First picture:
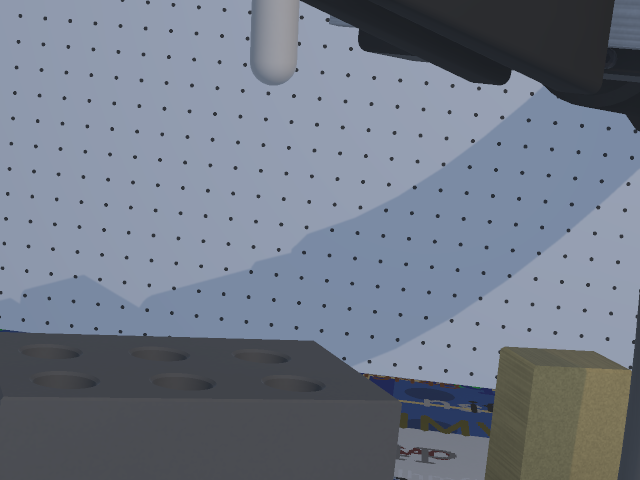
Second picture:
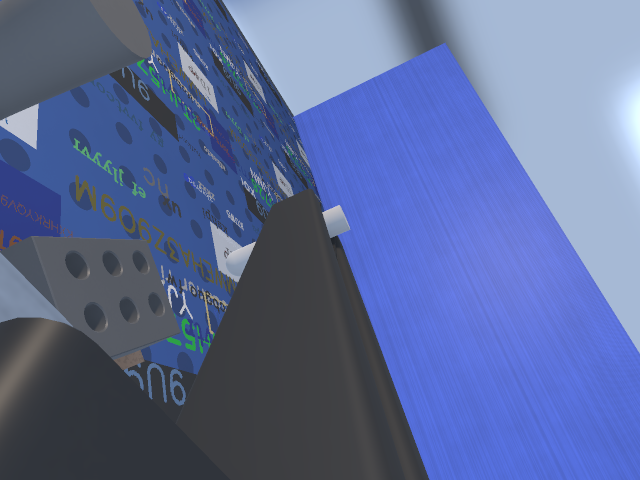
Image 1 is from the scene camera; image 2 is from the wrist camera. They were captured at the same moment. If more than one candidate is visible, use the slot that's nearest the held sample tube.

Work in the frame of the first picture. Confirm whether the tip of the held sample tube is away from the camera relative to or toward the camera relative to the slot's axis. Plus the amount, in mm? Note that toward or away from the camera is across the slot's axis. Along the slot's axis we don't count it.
away, 1.6 mm
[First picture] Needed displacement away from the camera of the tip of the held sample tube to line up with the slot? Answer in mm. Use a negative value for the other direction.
-1.6
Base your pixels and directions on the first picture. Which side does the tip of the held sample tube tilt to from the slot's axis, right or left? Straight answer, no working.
right
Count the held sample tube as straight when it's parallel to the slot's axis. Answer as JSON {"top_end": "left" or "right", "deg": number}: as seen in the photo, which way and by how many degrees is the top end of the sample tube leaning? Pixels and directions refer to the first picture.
{"top_end": "left", "deg": 3.5}
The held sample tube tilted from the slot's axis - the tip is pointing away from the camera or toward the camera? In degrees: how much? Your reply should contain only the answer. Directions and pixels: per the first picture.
away, 1.5°
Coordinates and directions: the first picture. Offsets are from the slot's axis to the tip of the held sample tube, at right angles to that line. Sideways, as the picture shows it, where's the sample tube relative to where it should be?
Too far left
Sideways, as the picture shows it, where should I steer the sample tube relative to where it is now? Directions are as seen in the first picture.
Further right
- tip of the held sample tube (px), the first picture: [272, 85]
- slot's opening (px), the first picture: [261, 356]
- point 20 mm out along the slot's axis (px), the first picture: [271, 249]
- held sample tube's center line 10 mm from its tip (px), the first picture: [274, 29]
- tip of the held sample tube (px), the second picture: [227, 268]
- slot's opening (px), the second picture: [96, 317]
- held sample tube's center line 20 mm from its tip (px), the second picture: [282, 244]
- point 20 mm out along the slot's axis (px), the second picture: [145, 295]
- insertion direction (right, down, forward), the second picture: [-0.90, 0.39, 0.18]
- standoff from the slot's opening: 49.8 mm
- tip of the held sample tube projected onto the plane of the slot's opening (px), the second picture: [102, 322]
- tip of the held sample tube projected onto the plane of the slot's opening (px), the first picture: [246, 352]
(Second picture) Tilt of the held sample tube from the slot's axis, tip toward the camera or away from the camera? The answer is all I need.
toward
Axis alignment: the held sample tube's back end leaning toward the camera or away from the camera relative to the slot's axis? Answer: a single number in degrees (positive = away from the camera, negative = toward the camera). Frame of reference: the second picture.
+3.8
